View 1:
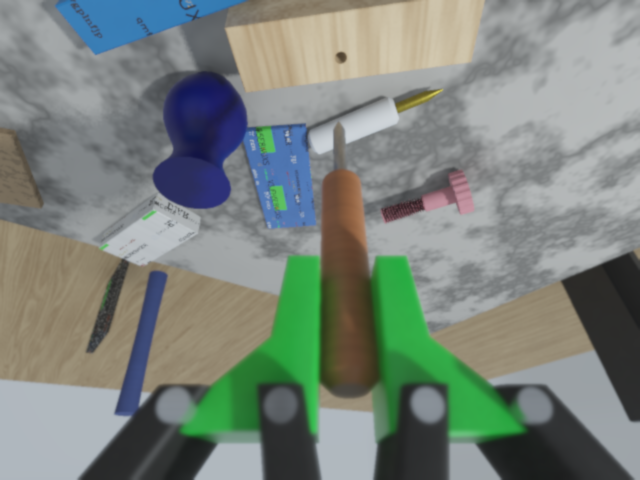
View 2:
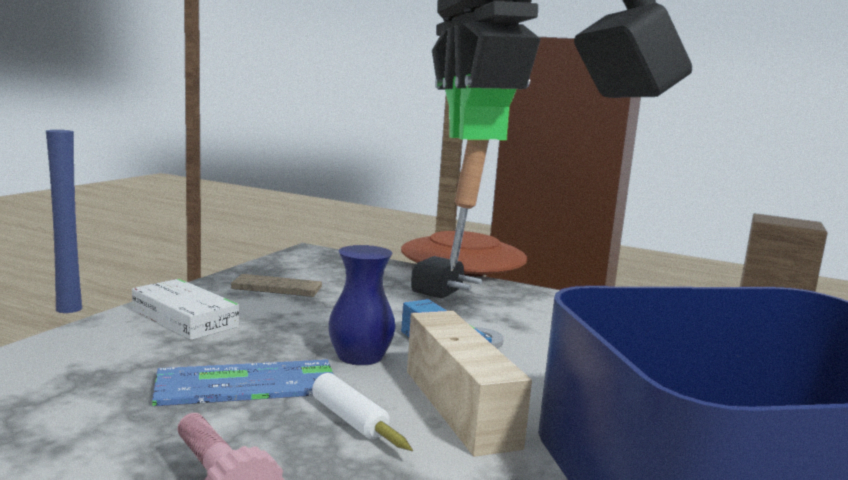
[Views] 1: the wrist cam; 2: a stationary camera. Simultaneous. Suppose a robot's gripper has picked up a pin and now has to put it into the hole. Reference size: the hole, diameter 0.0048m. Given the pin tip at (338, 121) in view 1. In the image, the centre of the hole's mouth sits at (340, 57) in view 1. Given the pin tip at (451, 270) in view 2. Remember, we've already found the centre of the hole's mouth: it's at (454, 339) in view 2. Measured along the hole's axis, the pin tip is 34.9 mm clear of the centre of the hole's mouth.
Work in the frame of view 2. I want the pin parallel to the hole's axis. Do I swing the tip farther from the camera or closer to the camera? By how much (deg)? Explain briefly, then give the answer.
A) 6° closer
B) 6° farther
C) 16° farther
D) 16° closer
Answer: If it were straight, the pin would be seen about 74° from end-on
It's seen about 80° from end-on
Its back end leans 80 - 74 = 6° farther from the camera, so its tip points closer to the camera
So: B
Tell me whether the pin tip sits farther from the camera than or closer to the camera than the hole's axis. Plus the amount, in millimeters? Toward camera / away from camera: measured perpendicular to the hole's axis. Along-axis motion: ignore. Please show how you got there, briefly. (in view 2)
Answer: View 2: tip at (451, 270), hole at (454, 339)
View 1: tip at (338, 121), hole at (340, 57)
Let g be the gap along the axis, d the offset away from view 2's camera, and s the offset to the right in view 2
s ≈ -4.2 mm
In view 2 it looks 33.4 mm out along the axis: 0.93 g + 0.36 d = 33.4
In view 1 it looks -4.2 mm across the axis (right is positive): -0.88 d + 0.48 s = -4.2
Solving: g = 35.0 mm, d = 2.5 mm
So: Farther, 2.5 mm
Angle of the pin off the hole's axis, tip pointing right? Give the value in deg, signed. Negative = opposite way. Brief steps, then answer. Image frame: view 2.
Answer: Tip at (451, 270)
50 mm back along its center line: (471, 172)
If it were straight, that would be at (459, 171)
The difference has a component of 11.9 px right
At about 2.06 px/mm, that's 11.9 / 2.06 = 5.8 mm
Its back end leans asin(5.8 / 50) = 7° that way, so its tip points left
So: -7
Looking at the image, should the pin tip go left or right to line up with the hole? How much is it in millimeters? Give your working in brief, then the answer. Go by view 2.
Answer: Tip at (451, 270), hole at (454, 339)
Gap along the axis ≈ 34.9 mm
Pushed straight in, it lands at (446, 336)
Its miss has a component of 8.2 px left
Scale that way ≈ 1.97 px/mm
Offset = 8.2 / 1.97 = 4.2 mm
So: Right, 4.2 mm
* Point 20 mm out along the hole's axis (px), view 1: (345, 87)
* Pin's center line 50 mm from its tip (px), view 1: (342, 225)
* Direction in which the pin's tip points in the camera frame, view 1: [0.00, -0.72, 0.69]
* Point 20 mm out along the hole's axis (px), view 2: (457, 301)
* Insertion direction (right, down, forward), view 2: [-0.07, 0.97, 0.24]
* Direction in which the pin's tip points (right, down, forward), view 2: [-0.19, 0.97, 0.14]
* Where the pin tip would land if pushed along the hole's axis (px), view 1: (331, 66)
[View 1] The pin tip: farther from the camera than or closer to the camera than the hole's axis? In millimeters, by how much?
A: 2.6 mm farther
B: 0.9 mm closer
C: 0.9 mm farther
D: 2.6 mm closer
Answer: A
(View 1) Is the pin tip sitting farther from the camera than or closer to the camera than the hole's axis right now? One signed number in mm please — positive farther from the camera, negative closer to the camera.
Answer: 2.6
